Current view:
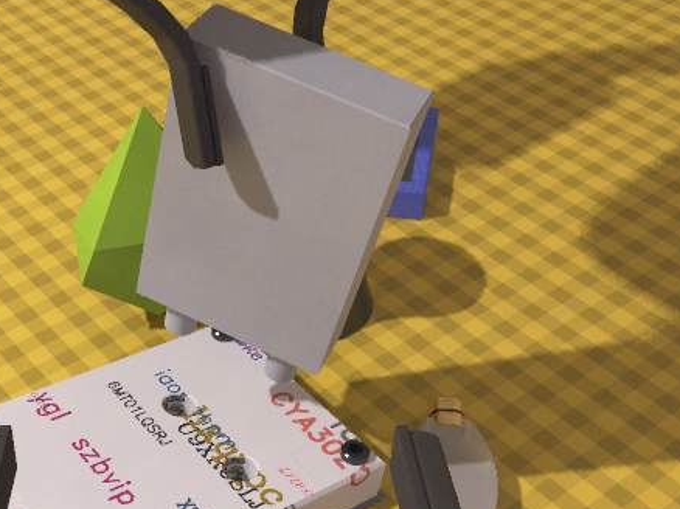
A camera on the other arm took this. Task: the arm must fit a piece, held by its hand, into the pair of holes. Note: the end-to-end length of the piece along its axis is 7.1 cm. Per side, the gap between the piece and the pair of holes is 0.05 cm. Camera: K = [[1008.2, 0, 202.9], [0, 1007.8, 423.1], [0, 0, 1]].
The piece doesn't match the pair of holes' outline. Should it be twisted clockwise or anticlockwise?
clockwise
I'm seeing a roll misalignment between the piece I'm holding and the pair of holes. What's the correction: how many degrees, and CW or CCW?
30° CW
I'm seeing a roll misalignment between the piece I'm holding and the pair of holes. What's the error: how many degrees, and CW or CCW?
30° CCW
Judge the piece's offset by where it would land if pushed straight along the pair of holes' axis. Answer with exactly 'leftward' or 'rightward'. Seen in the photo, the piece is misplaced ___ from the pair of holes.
rightward
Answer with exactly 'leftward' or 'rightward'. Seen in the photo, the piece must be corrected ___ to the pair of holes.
leftward
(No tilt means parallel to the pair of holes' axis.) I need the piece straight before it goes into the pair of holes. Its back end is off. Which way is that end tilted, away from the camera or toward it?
Toward the camera.
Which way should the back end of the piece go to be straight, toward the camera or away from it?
Away from the camera, by 6°.
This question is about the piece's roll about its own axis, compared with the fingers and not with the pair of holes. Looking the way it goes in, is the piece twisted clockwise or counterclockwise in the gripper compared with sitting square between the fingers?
It's twisted counterclockwise in the gripper.
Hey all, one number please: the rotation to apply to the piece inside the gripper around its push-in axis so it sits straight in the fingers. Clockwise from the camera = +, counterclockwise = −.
30°
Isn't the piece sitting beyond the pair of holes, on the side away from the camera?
Yes
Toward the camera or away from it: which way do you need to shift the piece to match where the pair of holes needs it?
Toward
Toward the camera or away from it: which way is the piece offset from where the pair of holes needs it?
Away
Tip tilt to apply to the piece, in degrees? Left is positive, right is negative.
-6°
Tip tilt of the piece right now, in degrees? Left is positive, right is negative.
+6°
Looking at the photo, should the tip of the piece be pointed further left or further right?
It should be pointed further right.
